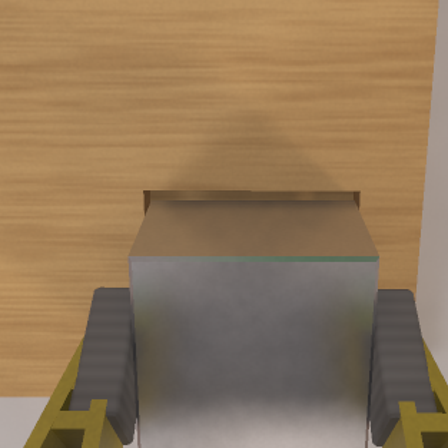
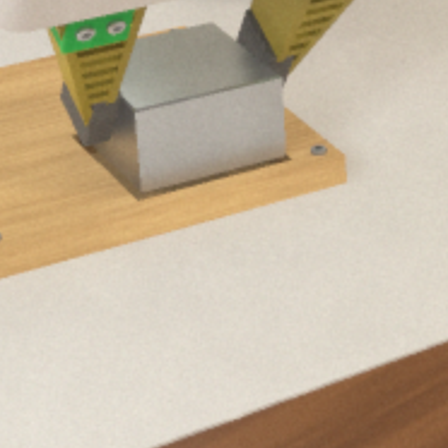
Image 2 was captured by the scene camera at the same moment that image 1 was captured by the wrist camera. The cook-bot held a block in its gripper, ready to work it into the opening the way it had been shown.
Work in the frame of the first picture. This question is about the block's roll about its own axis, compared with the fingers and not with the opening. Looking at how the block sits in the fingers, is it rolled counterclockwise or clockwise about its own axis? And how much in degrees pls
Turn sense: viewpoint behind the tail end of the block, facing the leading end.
0.0°
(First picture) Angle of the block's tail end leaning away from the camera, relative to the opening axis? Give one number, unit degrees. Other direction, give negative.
0.3
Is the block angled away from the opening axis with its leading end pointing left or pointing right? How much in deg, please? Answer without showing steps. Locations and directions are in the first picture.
Left, 0.4°
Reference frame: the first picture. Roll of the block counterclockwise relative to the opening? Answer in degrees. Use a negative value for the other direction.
0.0
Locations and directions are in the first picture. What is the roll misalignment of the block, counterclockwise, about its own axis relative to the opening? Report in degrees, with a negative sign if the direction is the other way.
0.0
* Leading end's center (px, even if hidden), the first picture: (252, 289)
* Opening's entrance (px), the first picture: (251, 288)
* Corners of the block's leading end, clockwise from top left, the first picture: (155, 201), (350, 202), (342, 370), (161, 370)
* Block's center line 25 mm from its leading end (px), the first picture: (253, 366)
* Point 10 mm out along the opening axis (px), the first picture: (251, 314)
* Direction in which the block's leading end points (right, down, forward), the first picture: [-0.01, -0.23, 0.97]
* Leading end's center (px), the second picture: (181, 145)
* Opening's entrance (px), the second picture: (180, 147)
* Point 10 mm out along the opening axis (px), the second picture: (178, 115)
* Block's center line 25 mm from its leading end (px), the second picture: (175, 64)
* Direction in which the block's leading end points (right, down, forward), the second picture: [-0.03, 0.87, 0.49]
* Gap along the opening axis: 0.4 mm
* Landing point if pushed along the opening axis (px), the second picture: (181, 147)
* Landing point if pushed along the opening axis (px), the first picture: (252, 288)
